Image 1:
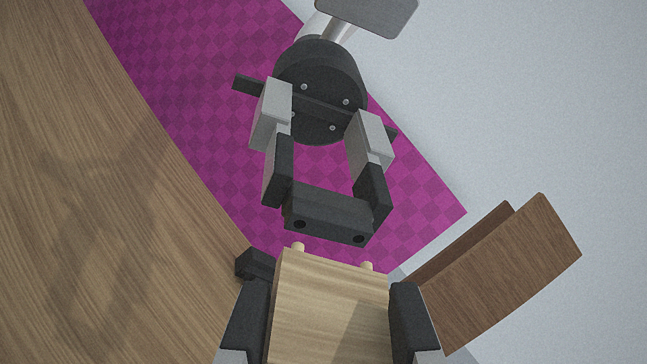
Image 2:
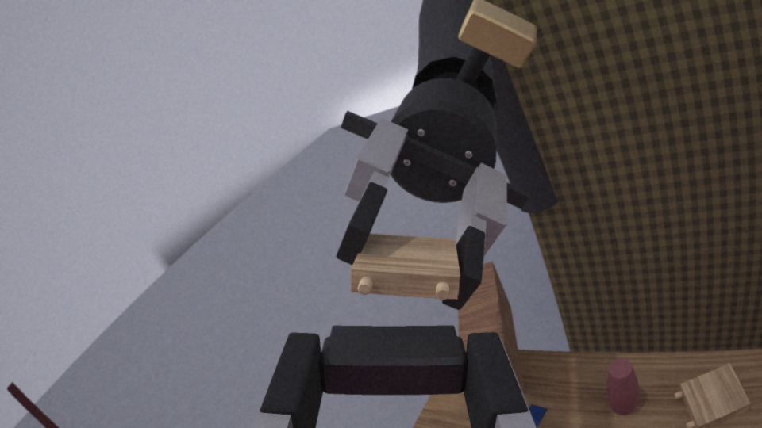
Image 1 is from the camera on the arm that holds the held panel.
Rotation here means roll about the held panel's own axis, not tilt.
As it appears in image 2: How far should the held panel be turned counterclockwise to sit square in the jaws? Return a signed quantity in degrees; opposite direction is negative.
-22

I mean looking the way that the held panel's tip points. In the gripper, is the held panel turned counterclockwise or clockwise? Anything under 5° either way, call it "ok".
Clockwise

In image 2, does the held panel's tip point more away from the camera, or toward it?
Toward
